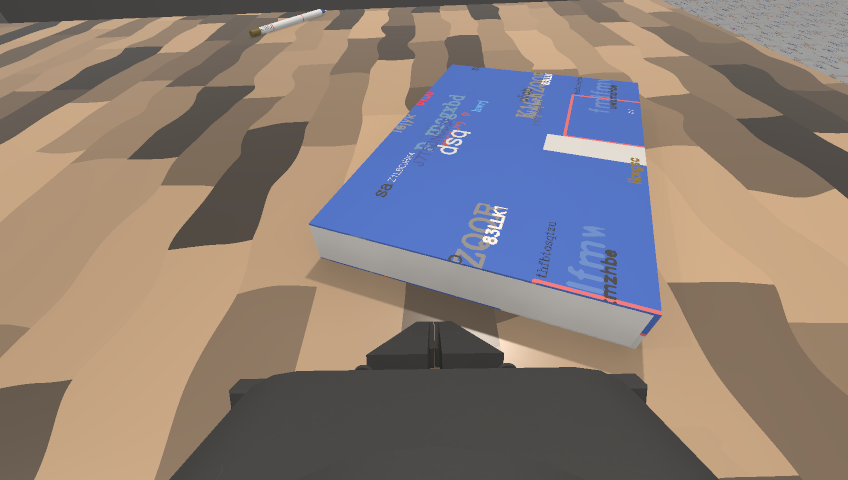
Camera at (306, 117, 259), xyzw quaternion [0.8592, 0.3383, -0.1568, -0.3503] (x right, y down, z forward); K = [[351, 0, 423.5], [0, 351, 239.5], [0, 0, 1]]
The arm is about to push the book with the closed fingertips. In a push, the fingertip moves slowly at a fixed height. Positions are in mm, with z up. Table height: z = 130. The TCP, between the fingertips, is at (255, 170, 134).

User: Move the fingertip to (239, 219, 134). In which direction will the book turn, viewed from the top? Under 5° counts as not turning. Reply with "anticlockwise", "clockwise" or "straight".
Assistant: straight
